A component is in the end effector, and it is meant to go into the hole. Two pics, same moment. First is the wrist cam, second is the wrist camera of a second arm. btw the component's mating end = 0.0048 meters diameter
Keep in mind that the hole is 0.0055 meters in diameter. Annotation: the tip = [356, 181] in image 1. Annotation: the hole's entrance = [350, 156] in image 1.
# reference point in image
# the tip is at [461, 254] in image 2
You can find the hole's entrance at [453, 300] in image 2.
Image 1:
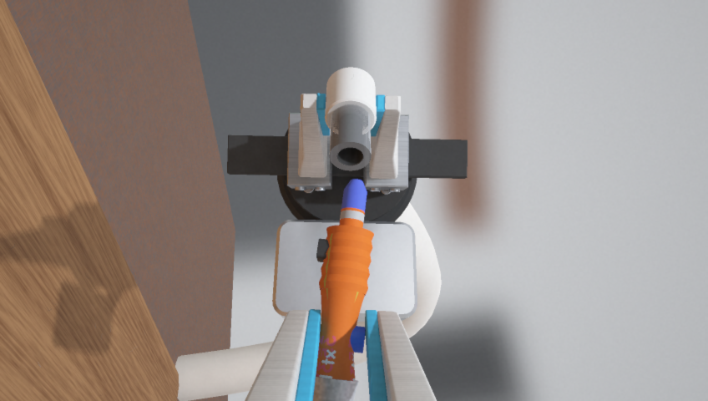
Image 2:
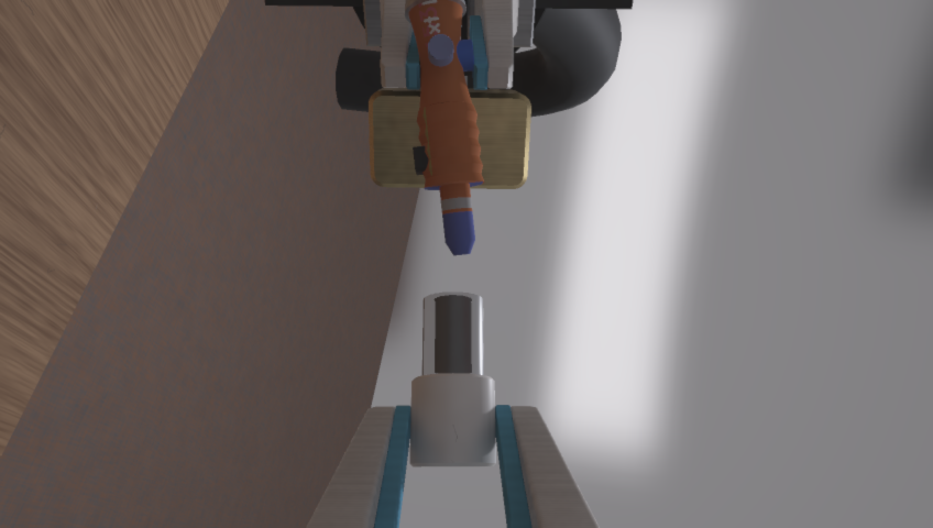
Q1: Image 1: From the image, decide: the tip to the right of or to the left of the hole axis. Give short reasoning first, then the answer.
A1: Tip at [356, 181], hole at [350, 156]
Gap along the axis ≈ 7.6 mm
Pushed straight in, it lands at [356, 155]
Its miss has a component of 6.3 px right
Scale that way ≈ 4.55 px/mm
Offset = 6.3 / 4.55 = 1.4 mm
=> Right
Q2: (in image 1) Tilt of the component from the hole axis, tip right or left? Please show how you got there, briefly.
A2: Tip at [356, 181]
30 mm back along its center line: [338, 329]
If it were straight, that would be at [357, 316]
The difference has a component of 19.5 px left
At about 5.6 px/mm, that's 19.5 / 5.6 = 3.5 mm
Its tail end leans asin(3.5 / 30) = 7° that way, so its tip points right
=> Right
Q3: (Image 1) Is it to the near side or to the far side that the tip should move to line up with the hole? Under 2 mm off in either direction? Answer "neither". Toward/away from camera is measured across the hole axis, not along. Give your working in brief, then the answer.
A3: Image 1: tip at [356, 181], hole at [350, 156]
Image 2: tip at [461, 254], hole at [453, 300]
Let g be the gap along the axis, d the offset away from image 1's camera, and s the offset to the right in image 1
s ≈ 1.4 mm
In image 1 it looks 5.1 mm out along the axis: 0.73 g + 0.69 d - 0.01 s = 5.1
In image 2 it looks 7.2 mm out along the axis: 0.96 g + 0.27 d - 0.01 s = 7.2
Solving: g = 7.7 mm, d = -0.8 mm
=> neither
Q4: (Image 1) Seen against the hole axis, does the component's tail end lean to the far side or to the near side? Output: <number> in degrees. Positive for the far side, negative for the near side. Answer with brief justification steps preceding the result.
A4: If it were straight, the component would be seen about 50° from end-on
It's seen about 69° from end-on
Its tail end leans 69 - 50 = 19° to the far side, so its tip points to the near side
=> 19
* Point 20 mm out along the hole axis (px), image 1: [349, 232]
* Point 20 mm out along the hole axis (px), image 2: [453, 182]
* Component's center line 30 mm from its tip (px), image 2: [441, 66]
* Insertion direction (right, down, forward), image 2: [0.01, 0.95, -0.32]
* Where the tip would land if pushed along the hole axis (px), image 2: [462, 301]
